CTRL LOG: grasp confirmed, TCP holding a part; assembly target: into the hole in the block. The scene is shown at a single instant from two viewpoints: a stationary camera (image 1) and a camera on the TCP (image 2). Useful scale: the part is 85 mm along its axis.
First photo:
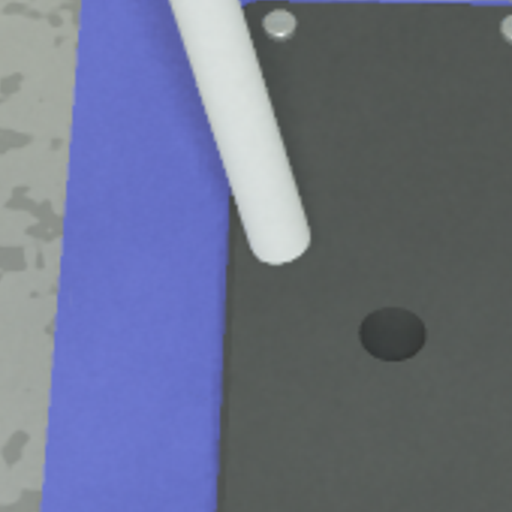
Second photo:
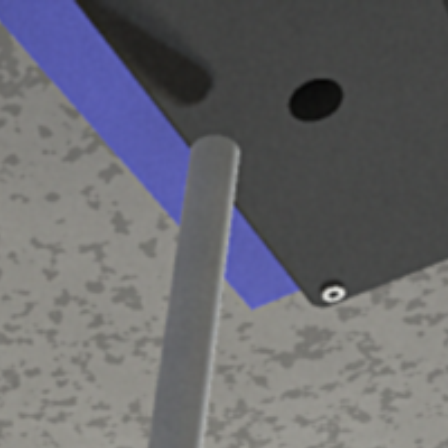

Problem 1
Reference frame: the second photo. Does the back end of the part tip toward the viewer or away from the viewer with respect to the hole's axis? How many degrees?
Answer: 4° away

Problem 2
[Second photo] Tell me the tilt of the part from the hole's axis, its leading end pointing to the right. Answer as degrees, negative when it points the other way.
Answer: 10

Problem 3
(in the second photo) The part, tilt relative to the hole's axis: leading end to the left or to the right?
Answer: Right

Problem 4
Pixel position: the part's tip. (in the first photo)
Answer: (280, 238)

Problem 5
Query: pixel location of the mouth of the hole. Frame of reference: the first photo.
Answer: (392, 334)

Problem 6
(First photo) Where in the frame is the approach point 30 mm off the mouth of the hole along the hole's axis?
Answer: (398, 177)

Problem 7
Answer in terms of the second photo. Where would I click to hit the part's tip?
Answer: (214, 152)

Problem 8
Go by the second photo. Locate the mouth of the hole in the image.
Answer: (315, 100)

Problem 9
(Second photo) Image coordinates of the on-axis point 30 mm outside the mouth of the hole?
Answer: (339, 256)

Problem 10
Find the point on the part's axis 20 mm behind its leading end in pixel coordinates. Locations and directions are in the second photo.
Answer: (199, 266)

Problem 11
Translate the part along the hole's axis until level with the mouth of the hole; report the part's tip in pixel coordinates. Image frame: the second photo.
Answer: (211, 112)

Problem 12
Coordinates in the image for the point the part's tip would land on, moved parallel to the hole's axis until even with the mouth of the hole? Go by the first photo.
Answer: (280, 281)

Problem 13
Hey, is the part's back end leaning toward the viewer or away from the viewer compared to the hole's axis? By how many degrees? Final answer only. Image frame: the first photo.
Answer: 0°

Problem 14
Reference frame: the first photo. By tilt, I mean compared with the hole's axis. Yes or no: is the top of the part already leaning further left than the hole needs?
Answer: yes

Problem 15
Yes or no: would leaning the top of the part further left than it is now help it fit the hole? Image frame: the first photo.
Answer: no
